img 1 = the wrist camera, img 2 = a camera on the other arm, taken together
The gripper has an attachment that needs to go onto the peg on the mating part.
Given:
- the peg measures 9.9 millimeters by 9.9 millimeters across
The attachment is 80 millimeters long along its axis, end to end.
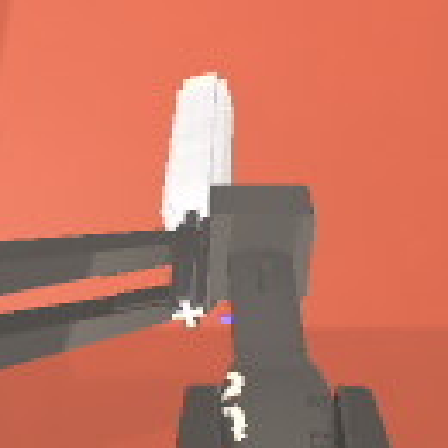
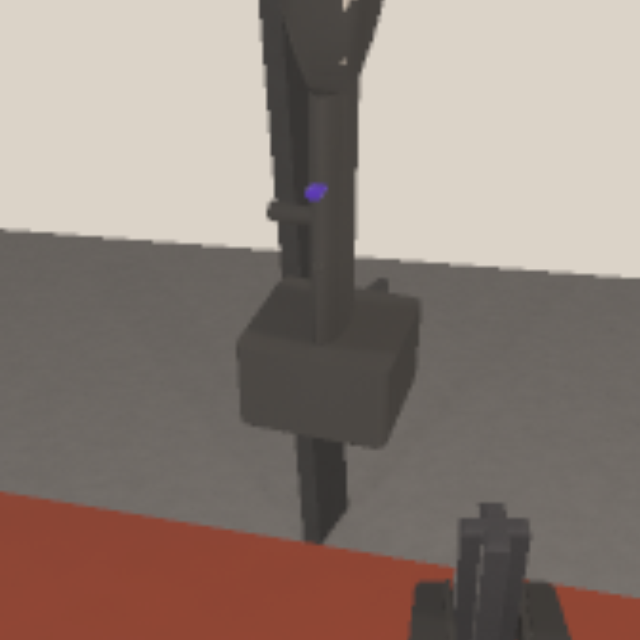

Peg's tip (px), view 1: [187, 314]
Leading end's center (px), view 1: [256, 227]
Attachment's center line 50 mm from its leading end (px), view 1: [271, 372]
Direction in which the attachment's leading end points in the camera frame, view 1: [0.00, -0.68, 0.73]
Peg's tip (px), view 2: [494, 522]
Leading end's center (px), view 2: [331, 397]
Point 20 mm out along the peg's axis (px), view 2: [508, 403]
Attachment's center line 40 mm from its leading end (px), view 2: [334, 119]
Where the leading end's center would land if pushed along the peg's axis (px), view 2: [332, 426]
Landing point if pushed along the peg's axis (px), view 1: [256, 215]

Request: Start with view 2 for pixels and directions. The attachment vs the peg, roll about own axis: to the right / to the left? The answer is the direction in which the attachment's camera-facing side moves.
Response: Left

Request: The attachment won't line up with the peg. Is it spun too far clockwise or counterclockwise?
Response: It's spun 14° too far clockwise.

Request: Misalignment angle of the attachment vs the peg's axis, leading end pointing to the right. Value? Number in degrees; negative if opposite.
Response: -3

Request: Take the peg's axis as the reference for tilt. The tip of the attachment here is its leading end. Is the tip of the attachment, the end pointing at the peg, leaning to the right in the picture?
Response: No

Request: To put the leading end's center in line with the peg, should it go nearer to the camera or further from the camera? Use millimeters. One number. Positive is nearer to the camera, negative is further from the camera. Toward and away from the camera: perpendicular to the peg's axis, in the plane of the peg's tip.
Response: +21.2

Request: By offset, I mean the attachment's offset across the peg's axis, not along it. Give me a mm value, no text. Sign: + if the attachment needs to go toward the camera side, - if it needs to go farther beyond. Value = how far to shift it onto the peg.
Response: 21.2

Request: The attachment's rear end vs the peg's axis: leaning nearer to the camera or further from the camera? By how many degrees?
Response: Further, 2°

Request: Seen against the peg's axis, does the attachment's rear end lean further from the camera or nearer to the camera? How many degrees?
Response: Further, 2°

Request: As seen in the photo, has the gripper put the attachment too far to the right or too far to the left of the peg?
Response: It has put it too far to the left.

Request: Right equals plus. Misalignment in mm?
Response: -24.3 mm
